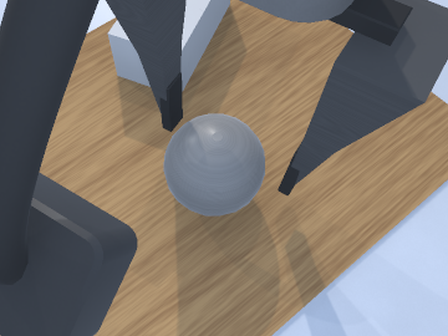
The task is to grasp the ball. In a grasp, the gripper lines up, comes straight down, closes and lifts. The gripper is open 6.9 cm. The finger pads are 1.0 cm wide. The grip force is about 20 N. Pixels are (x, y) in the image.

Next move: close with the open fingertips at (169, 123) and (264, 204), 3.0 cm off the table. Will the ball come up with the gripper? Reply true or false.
true
